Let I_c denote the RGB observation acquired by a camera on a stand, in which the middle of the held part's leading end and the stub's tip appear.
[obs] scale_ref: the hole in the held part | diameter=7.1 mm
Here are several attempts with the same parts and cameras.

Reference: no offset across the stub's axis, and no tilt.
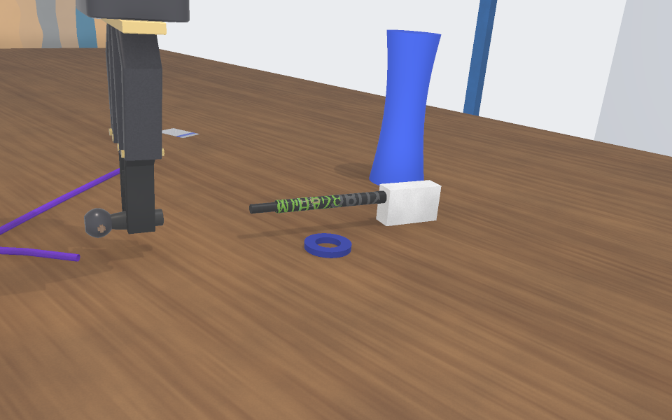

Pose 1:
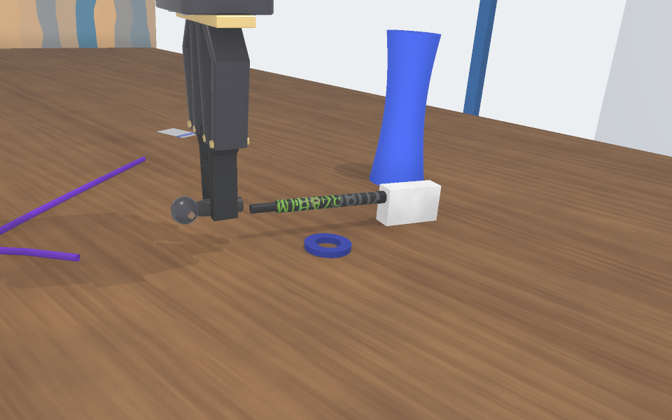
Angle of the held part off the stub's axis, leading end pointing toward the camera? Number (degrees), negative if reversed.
-5

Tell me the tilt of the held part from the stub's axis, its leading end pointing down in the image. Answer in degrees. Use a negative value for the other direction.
-1
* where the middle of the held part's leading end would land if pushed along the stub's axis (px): (252, 203)

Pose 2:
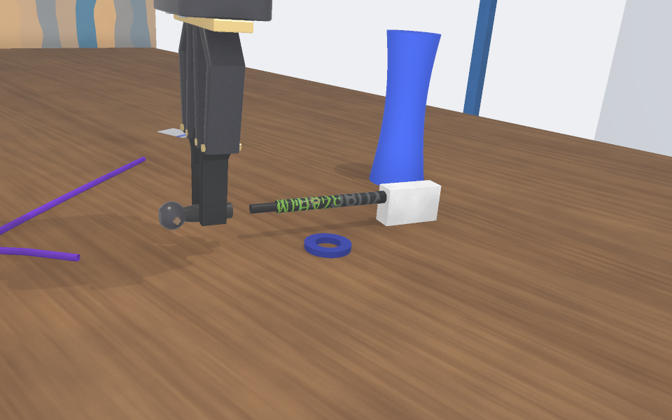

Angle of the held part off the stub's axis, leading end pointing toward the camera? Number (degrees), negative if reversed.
0

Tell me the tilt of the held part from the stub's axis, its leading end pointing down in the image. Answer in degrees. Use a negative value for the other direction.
0
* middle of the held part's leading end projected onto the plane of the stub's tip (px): (254, 208)

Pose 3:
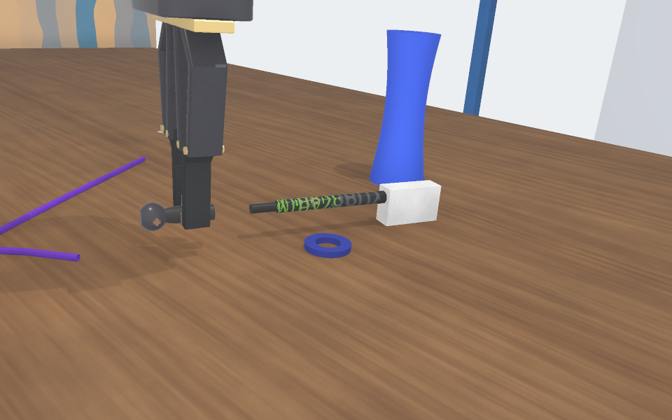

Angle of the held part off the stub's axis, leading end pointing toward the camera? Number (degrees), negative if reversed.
2

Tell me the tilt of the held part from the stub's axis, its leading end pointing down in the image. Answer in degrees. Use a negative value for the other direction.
1
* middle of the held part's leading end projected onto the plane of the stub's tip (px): (253, 208)
